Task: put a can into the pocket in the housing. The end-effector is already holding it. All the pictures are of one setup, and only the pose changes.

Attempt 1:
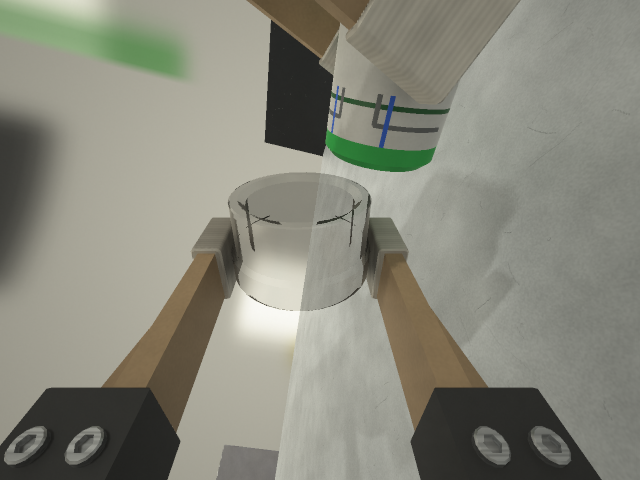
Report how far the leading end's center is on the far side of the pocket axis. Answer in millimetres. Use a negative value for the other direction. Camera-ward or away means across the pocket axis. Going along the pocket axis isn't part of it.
4.7

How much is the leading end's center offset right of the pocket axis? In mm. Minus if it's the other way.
21.9

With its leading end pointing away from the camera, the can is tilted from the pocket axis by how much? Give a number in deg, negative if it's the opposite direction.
2.8
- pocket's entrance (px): [300, 193]
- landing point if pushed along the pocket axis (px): [371, 190]

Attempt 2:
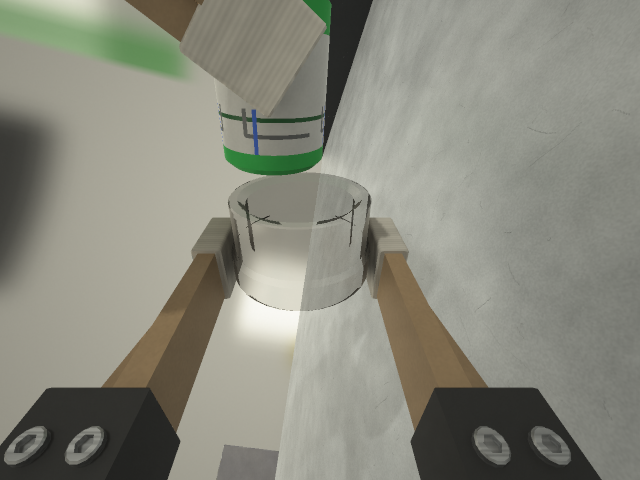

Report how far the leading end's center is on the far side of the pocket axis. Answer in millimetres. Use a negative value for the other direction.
9.6

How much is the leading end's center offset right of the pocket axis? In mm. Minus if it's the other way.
-7.4

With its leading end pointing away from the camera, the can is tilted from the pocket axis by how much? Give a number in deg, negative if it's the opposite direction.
2.4
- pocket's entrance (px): [300, 193]
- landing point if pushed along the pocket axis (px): [276, 183]

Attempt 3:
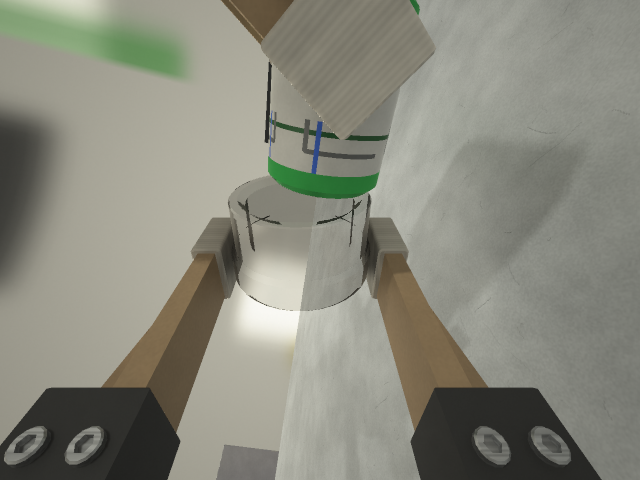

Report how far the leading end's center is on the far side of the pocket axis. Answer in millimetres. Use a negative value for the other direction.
-3.9

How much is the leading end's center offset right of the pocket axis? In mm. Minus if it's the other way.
6.2

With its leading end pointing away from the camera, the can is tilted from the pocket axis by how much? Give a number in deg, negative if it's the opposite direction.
-1.1
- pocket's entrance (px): [300, 193]
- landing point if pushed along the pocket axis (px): [321, 198]

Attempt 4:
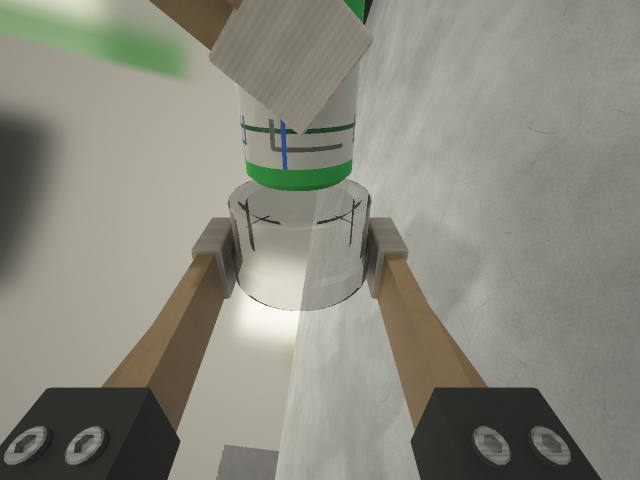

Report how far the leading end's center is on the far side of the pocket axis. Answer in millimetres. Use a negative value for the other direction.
0.0

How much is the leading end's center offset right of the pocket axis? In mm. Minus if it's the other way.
0.0

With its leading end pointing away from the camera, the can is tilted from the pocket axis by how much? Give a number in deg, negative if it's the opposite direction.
0.0
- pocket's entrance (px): [300, 193]
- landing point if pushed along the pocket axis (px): [300, 193]

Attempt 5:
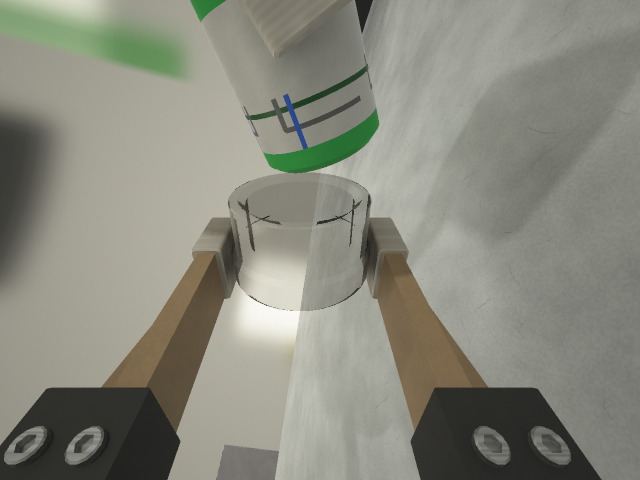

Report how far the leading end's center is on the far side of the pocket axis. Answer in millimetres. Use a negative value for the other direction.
-3.7

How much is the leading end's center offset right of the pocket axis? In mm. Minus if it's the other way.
6.6

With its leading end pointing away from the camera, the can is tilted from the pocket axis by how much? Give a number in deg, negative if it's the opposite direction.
6.6
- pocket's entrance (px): [300, 193]
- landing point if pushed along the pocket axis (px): [322, 198]

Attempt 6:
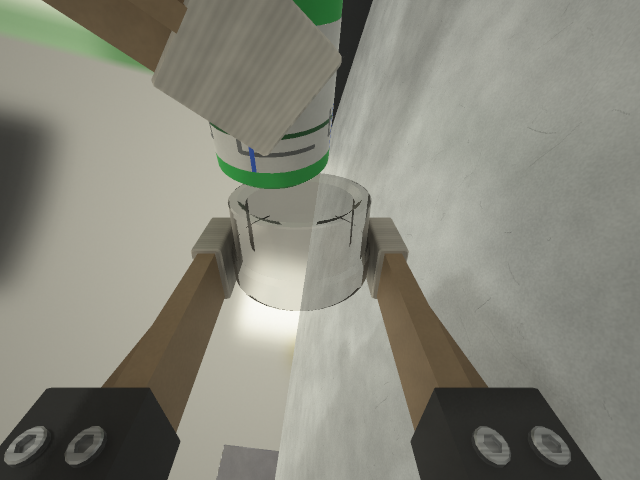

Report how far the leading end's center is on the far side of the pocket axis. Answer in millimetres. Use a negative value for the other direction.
-0.5

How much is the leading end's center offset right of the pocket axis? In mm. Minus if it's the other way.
-7.0

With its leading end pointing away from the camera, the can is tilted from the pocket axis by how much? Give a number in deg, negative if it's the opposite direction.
16.8
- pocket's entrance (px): [300, 193]
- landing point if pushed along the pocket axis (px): [277, 195]

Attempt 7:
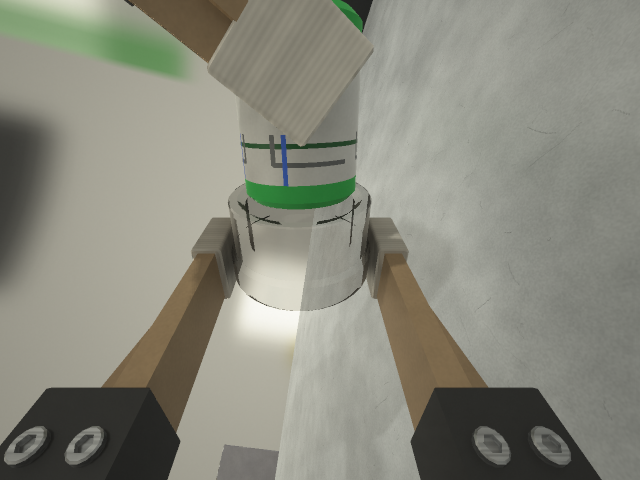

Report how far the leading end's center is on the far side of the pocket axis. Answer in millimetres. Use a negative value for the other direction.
-5.4

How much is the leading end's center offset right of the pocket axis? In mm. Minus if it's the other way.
0.4

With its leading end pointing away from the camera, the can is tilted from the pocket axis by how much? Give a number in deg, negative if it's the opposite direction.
-7.2
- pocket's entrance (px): [300, 193]
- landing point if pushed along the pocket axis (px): [301, 200]

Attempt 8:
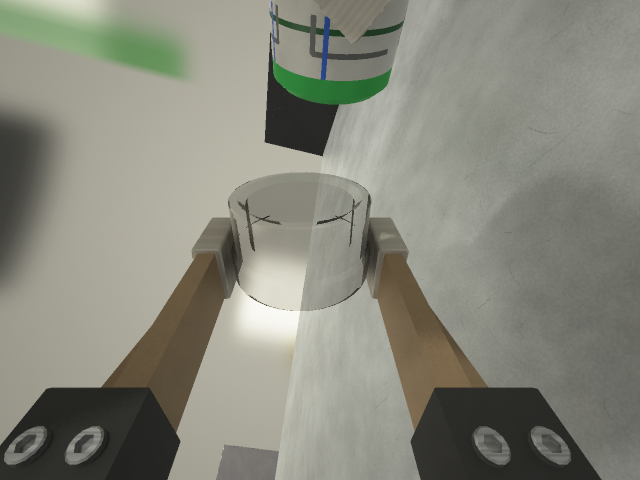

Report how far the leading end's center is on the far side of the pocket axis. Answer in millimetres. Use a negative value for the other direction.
6.3

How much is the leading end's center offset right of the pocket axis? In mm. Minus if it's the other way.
8.5

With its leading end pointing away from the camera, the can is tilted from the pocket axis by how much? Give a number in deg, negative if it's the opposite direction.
21.0
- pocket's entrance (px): [300, 193]
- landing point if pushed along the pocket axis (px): [327, 186]
